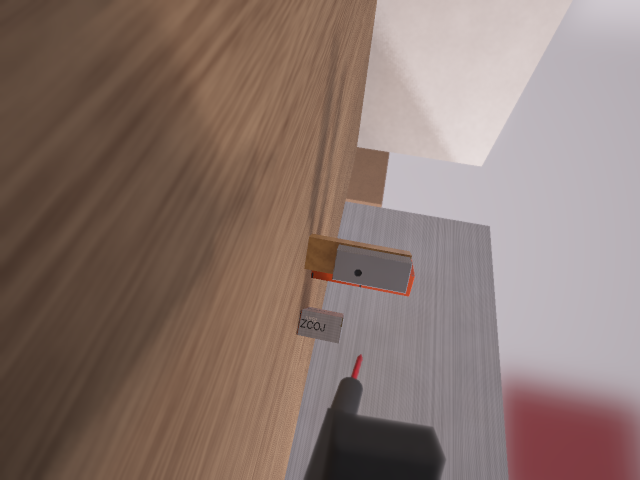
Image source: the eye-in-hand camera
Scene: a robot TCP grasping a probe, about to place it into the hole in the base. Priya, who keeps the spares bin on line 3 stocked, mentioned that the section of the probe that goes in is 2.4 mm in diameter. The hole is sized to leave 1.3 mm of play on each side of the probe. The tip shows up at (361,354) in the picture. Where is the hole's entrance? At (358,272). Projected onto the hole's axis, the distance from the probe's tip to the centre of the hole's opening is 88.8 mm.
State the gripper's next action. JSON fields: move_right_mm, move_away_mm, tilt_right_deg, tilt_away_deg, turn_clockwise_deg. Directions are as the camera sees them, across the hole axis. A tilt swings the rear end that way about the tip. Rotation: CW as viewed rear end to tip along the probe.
{"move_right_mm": -4.2, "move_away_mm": -9.9, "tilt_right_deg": 7, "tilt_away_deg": 1, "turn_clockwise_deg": 0}

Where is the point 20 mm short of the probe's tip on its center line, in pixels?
(353,380)

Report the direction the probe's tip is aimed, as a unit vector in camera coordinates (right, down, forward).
[0.25, -0.18, 0.95]

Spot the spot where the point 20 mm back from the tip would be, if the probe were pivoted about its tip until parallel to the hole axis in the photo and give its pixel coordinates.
(360,381)

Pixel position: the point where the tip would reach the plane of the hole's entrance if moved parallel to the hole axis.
(363,287)

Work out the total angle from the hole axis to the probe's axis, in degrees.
7
